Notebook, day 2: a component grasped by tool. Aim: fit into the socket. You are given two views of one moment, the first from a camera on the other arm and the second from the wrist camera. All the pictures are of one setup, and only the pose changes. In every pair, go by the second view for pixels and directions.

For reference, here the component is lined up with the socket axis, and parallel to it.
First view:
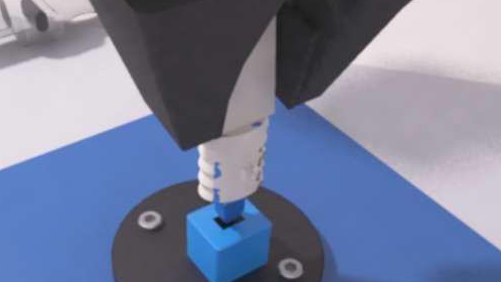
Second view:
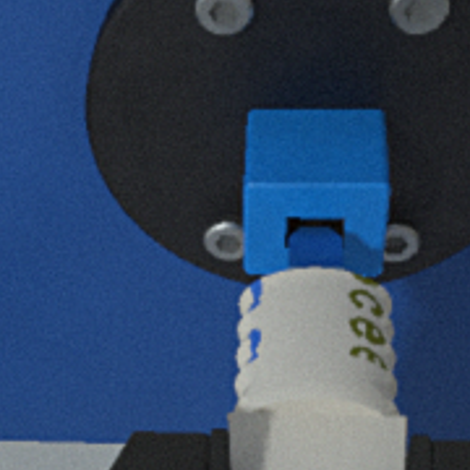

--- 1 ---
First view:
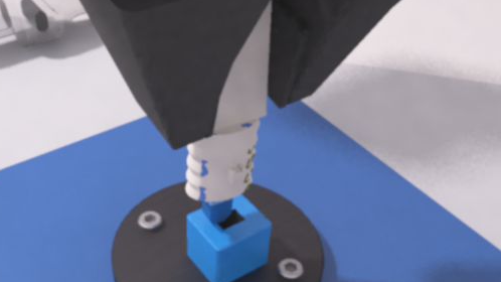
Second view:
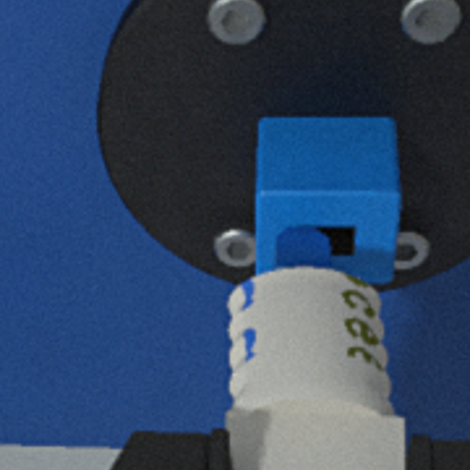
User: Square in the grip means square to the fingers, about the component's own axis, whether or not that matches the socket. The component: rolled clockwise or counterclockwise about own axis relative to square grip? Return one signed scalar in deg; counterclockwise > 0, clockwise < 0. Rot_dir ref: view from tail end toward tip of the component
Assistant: -4
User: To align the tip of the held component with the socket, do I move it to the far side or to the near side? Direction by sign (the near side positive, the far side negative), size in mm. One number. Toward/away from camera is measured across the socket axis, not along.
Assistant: -1.3
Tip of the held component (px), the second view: (299, 233)

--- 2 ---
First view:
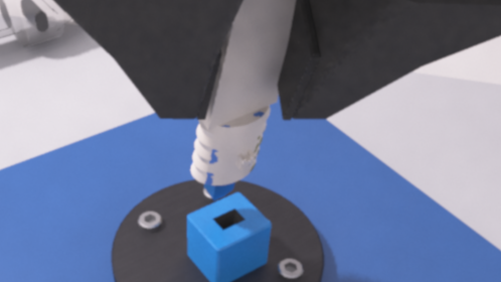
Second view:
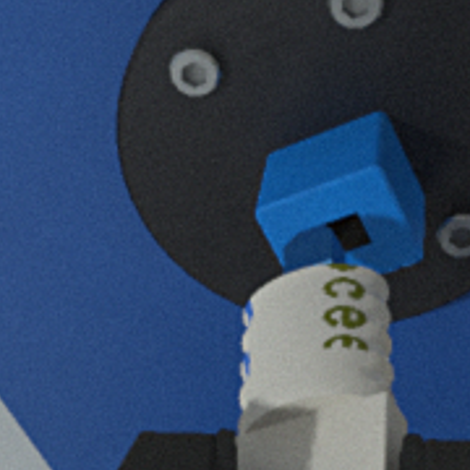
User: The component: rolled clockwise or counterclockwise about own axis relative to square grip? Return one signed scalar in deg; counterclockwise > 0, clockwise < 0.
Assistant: 27
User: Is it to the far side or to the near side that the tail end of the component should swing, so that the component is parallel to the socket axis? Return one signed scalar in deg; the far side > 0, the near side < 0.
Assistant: -9
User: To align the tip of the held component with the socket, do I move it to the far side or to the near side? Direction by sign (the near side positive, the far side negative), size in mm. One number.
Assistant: -3.0
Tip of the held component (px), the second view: (314, 233)

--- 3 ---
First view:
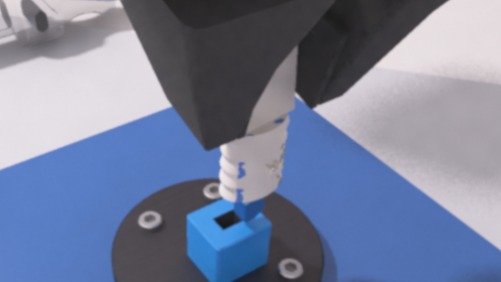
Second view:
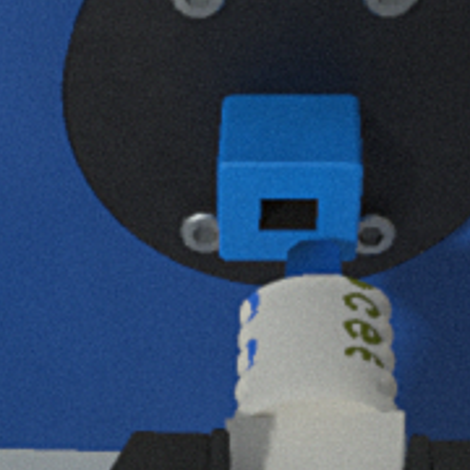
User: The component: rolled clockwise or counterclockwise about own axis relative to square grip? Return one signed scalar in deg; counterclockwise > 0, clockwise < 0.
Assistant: 6
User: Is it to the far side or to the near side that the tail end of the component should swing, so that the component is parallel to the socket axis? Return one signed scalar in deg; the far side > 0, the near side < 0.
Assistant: 0
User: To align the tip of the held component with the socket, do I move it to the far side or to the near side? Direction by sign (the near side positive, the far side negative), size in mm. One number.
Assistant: 3.3
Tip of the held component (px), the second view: (314, 246)

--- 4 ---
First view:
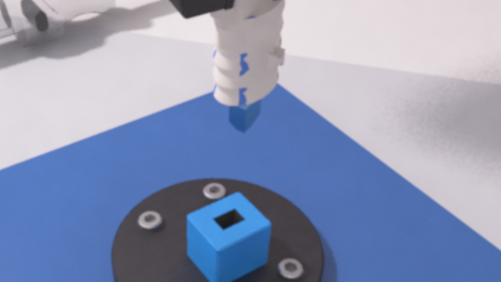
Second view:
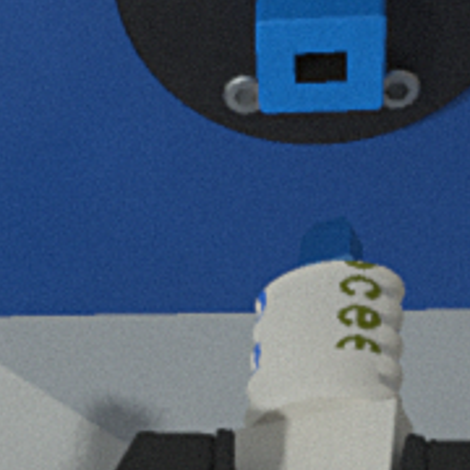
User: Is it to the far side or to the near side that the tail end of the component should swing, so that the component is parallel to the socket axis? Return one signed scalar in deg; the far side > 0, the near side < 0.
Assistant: -2
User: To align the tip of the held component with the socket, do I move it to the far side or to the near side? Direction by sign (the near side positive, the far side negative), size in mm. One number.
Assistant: 1.8
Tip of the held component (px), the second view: (333, 225)

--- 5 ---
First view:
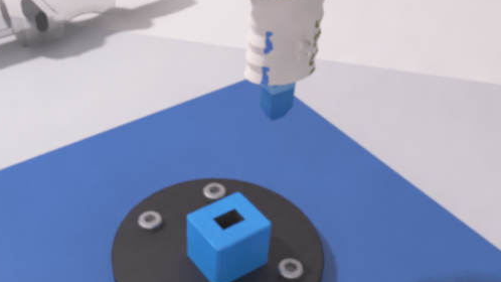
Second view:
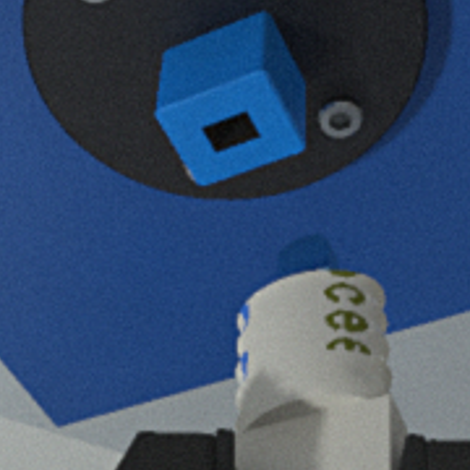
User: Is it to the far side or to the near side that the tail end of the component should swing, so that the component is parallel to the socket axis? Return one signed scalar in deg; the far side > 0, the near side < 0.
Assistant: 2
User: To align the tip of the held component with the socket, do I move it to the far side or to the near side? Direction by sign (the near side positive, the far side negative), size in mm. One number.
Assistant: -4.2
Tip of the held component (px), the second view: (308, 242)
